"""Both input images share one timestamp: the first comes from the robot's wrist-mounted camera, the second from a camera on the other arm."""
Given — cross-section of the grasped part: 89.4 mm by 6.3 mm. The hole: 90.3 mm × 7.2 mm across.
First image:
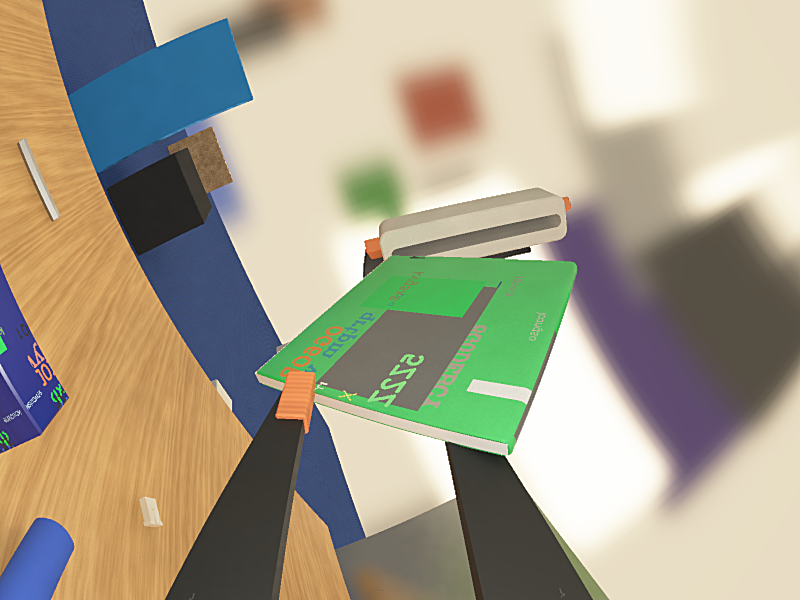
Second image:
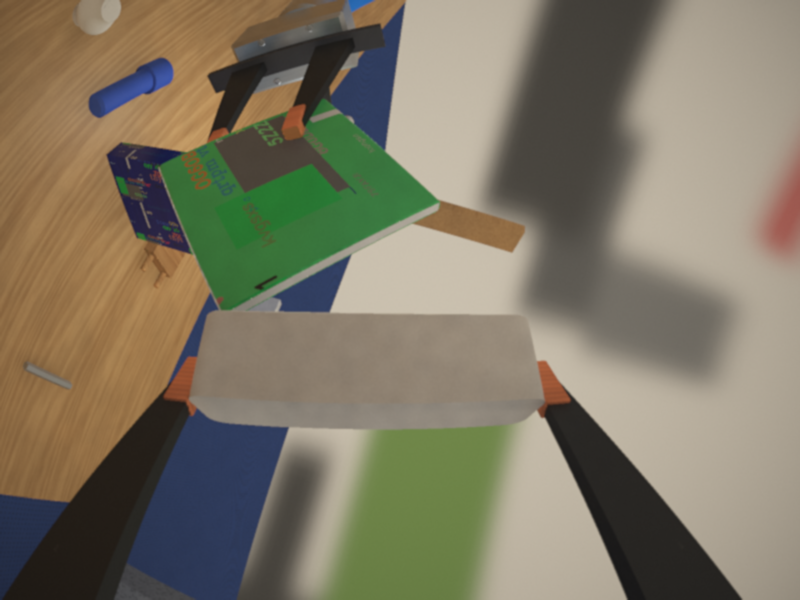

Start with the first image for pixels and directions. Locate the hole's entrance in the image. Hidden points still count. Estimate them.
[479, 236]
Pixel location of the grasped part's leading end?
[474, 263]
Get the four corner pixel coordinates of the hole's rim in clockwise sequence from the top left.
[392, 249], [558, 213], [559, 226], [395, 263]
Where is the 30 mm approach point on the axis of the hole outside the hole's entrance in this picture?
[496, 255]
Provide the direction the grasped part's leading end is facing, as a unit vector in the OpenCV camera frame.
[0.50, -0.51, 0.70]
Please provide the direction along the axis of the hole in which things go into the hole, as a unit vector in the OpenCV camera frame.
[-0.06, -0.41, 0.91]
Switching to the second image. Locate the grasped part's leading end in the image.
[341, 255]
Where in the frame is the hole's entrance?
[368, 331]
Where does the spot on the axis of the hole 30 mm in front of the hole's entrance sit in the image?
[369, 255]
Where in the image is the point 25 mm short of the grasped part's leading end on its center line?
[306, 211]
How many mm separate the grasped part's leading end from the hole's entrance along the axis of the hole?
28.5 mm
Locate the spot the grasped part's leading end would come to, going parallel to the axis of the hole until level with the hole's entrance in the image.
[336, 327]
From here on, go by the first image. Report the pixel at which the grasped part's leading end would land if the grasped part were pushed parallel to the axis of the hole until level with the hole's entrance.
[461, 244]
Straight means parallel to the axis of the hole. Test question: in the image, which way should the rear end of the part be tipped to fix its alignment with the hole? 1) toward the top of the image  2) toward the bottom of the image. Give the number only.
1
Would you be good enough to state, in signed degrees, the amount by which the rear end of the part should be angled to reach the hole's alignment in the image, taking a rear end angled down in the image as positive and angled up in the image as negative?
-10°
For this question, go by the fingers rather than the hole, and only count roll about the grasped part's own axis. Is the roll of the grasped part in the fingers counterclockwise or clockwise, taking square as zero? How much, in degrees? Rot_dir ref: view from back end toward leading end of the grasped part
18 degrees counterclockwise
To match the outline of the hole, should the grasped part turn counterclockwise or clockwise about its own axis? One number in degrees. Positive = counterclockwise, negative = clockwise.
1
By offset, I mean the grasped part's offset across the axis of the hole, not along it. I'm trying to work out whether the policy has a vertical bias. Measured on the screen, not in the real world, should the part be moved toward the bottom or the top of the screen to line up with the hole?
Top
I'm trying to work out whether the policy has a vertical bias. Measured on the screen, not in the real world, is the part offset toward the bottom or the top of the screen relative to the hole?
Bottom
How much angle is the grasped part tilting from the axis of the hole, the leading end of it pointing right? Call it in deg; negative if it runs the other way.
33
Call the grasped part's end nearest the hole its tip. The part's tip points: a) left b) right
b
